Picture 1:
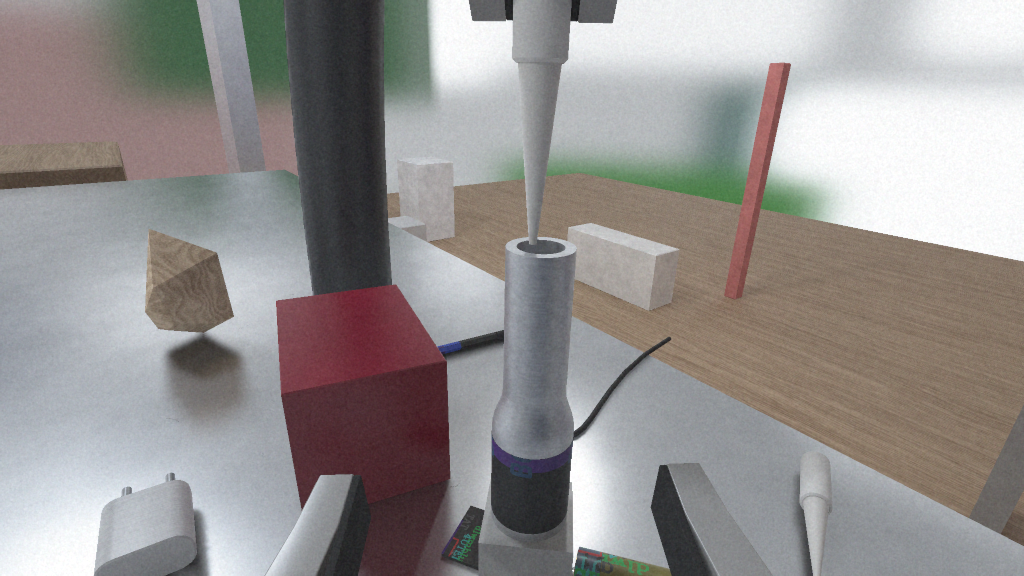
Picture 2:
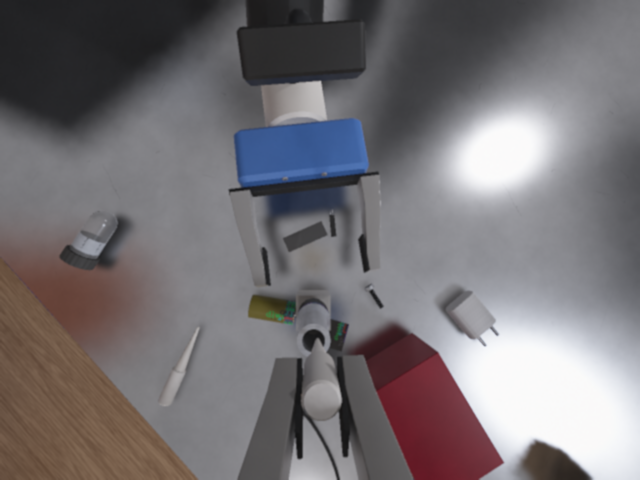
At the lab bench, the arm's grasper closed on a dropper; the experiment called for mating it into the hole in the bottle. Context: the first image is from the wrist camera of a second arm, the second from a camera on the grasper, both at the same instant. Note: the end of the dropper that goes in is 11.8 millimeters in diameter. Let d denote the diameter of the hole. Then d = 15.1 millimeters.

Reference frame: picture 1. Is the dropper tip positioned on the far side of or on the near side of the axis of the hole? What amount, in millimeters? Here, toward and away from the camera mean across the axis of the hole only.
0.6 mm to the near side

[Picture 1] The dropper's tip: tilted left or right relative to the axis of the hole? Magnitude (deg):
0°

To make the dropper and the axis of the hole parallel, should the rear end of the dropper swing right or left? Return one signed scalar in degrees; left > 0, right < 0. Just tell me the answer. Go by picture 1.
0
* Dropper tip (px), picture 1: (532, 243)
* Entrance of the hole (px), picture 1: (541, 246)
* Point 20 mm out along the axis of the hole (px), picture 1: (544, 181)
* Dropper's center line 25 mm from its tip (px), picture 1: (536, 160)
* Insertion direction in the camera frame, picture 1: [-0.02, 0.93, 0.37]
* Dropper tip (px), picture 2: (317, 340)
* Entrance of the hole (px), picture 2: (313, 340)
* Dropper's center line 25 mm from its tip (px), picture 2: (318, 351)
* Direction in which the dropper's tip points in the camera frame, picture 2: [-0.02, 0.06, 1.00]
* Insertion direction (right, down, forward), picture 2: [-0.02, 0.06, 1.00]
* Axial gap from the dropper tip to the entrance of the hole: 1.0 mm
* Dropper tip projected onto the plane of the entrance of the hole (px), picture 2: (317, 339)
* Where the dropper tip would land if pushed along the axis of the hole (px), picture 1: (532, 246)

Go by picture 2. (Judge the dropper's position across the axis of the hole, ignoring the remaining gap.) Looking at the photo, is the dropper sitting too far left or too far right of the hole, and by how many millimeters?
Too far right, 2.5 mm
